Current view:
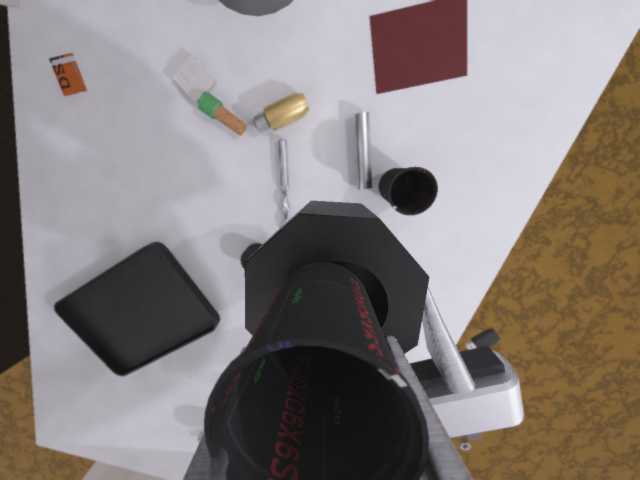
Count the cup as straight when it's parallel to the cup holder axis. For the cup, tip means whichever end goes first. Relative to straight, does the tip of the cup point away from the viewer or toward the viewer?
away
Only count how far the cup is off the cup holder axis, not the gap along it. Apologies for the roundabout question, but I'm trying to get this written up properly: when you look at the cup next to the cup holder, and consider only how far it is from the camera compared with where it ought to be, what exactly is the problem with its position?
It's too close to the camera
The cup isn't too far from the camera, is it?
No, it isn't.
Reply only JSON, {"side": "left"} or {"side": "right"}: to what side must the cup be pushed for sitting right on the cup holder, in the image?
{"side": "right"}
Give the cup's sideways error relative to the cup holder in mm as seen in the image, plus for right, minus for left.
-6.5 mm
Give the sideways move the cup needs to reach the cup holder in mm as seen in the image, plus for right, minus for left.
+6.5 mm
